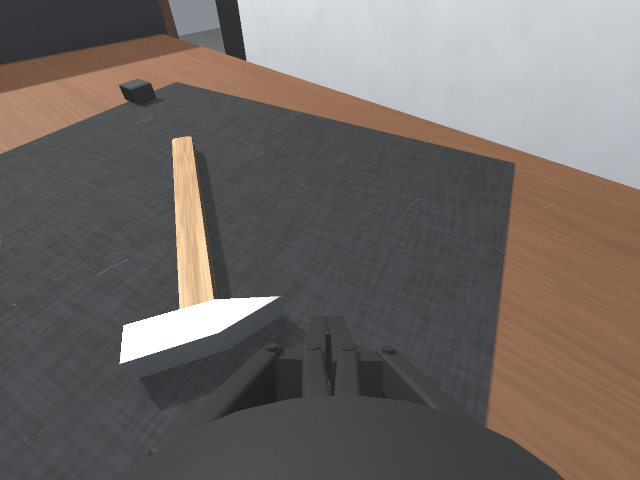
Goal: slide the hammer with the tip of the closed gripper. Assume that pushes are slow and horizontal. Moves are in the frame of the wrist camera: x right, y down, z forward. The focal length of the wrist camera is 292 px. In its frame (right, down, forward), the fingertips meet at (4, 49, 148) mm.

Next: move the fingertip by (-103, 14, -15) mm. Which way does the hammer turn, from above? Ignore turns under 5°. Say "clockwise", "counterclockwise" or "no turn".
no turn

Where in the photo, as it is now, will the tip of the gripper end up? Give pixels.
(102, 376)

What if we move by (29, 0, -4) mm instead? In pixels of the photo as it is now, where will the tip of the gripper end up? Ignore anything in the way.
(385, 338)

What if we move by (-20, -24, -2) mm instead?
(287, 290)

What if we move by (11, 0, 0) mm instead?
(349, 335)

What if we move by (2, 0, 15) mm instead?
(330, 327)
